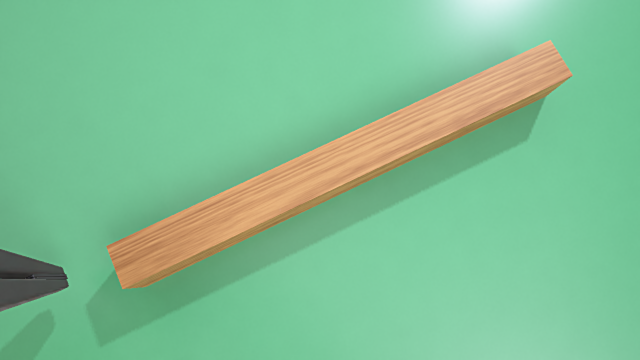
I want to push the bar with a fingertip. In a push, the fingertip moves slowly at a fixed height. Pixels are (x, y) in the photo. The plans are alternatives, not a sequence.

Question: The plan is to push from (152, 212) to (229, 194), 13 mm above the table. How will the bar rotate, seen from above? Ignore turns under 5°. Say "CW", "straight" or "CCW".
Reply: straight

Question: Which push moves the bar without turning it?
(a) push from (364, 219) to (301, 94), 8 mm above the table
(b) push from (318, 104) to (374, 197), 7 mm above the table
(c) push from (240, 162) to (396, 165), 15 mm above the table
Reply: (c)

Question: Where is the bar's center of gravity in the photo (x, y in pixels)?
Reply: (346, 164)

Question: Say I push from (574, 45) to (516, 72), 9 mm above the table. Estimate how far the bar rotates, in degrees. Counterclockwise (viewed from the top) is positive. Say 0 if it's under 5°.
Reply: 0

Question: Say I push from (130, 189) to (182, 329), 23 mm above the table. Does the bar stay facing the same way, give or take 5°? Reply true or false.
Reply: false

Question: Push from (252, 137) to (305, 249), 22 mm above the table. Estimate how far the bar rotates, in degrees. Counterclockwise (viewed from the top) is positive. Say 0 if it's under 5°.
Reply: 22

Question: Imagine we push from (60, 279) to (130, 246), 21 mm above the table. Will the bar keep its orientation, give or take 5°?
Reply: Yes

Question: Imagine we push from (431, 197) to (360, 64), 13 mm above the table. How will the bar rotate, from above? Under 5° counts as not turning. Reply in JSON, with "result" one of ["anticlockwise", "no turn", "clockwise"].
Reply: {"result": "anticlockwise"}

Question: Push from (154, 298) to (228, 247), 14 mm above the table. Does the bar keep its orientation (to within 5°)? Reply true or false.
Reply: true

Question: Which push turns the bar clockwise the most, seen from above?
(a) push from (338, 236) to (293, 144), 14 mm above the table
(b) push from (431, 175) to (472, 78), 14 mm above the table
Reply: (a)

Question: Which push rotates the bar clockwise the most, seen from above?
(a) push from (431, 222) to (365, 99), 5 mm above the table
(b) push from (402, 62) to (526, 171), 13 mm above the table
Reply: (b)
